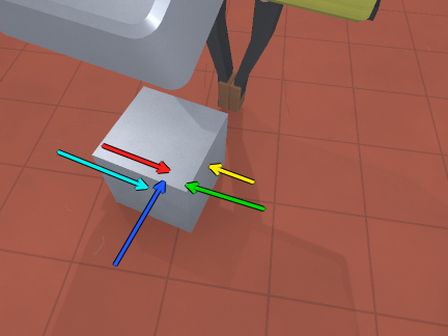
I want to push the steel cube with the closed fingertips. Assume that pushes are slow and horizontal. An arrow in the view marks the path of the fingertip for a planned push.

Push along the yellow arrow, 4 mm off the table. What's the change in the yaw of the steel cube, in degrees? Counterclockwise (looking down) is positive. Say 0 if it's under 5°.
20
